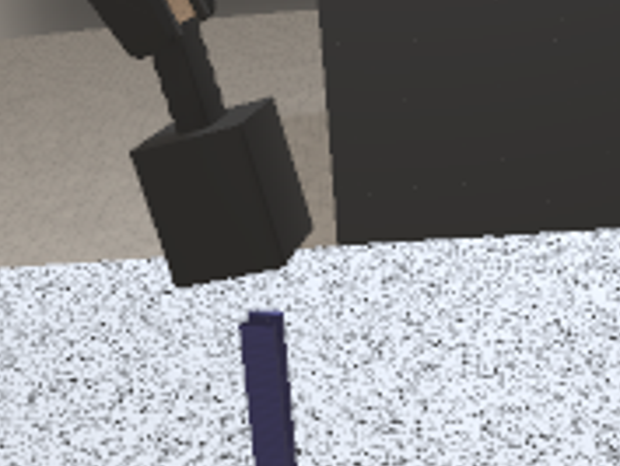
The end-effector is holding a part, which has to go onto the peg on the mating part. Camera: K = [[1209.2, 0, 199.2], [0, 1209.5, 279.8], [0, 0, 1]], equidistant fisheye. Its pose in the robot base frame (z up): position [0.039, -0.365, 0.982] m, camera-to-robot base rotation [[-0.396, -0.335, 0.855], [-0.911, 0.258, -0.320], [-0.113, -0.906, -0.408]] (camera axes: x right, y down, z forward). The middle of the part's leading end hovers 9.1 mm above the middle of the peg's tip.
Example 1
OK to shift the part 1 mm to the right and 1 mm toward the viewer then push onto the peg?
No. Swing the part's back end 11 degrees to the right and 8 degrees toward the viewer, pivoting on its leading end. Then make that move, and push it straight on.
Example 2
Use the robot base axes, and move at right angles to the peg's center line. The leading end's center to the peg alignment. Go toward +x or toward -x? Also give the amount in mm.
-x, 1 mm
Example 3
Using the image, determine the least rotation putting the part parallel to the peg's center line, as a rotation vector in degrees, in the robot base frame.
[8, -12, 0]
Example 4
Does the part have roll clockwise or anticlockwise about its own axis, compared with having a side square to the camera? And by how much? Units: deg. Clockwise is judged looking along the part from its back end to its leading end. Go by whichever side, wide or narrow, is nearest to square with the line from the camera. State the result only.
clockwise, 24 degrees
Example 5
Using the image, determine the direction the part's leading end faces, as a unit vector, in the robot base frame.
[-0.20, -0.13, -0.97]
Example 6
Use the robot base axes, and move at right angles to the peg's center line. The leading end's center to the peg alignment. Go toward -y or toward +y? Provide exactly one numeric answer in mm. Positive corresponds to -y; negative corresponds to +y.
1
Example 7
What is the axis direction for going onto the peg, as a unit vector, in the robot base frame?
[0.00, 0.00, -1.00]
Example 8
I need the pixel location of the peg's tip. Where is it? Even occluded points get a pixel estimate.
[261, 318]
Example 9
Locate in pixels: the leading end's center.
[246, 258]
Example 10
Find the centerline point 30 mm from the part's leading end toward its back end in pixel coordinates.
[180, 55]
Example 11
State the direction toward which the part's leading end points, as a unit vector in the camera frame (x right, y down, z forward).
[0.31, 0.91, 0.27]
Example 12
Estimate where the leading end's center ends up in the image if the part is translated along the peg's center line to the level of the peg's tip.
[252, 316]
